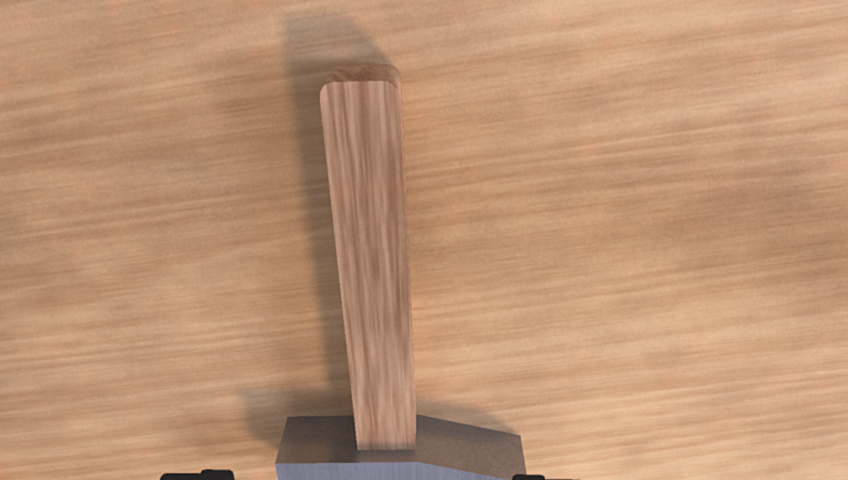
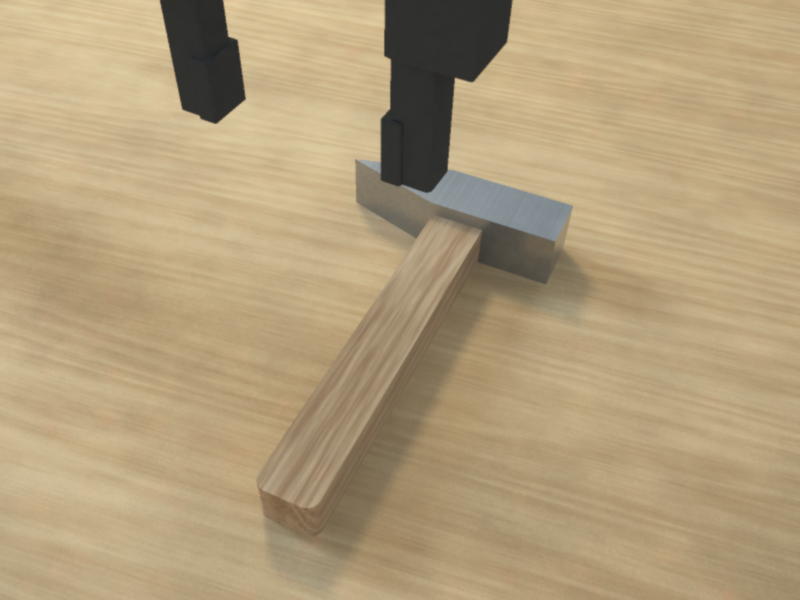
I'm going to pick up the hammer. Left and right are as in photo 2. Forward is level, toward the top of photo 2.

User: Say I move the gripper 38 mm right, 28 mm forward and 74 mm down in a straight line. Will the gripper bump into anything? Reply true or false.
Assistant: false
